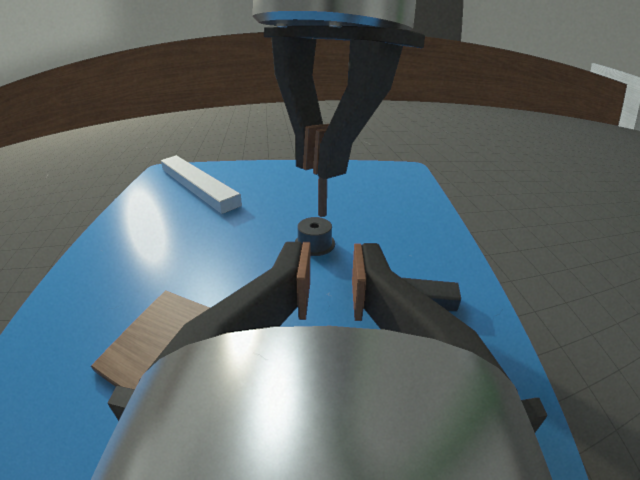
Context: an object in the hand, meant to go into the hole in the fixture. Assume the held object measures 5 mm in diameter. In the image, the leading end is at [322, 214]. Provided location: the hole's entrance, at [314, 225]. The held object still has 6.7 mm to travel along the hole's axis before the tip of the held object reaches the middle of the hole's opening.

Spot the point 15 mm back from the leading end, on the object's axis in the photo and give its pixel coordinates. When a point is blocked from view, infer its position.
[322, 190]
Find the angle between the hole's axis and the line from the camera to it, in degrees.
58
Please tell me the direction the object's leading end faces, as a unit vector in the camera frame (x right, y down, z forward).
[-0.01, 0.83, 0.55]
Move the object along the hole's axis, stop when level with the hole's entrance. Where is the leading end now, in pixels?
[322, 225]
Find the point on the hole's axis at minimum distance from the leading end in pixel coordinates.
[314, 215]
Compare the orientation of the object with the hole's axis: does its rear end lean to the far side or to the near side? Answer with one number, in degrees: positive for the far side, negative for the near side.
-1
